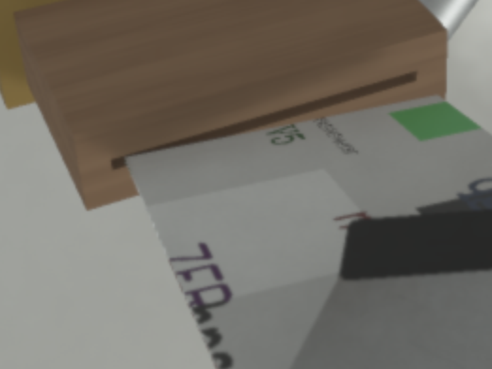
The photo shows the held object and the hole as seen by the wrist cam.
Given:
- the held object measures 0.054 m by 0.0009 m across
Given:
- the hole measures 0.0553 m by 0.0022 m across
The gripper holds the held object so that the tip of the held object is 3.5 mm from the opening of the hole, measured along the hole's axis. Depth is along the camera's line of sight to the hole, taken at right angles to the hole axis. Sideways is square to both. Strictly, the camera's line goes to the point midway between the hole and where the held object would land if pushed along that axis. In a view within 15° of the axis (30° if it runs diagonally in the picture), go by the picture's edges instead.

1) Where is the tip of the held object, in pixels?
(287, 127)
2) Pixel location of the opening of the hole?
(271, 118)
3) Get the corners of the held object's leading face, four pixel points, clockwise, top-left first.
(133, 155), (429, 96), (430, 100), (134, 160)
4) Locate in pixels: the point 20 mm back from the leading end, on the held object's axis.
(319, 164)
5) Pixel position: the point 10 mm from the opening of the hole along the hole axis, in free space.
(294, 151)
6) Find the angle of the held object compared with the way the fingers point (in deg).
21.3
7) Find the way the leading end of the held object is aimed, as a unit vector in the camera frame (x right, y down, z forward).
[-0.34, -0.24, 0.91]
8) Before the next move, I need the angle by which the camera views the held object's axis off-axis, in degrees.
22.1
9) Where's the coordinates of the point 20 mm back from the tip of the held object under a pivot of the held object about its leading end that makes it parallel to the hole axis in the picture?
(336, 196)
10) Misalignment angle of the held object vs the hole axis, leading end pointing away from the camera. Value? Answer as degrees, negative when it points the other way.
+19.9
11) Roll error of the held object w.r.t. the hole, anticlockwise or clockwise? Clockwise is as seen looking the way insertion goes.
clockwise
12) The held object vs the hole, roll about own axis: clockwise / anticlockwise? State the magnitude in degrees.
2.1° clockwise
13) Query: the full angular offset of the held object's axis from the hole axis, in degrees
20.0
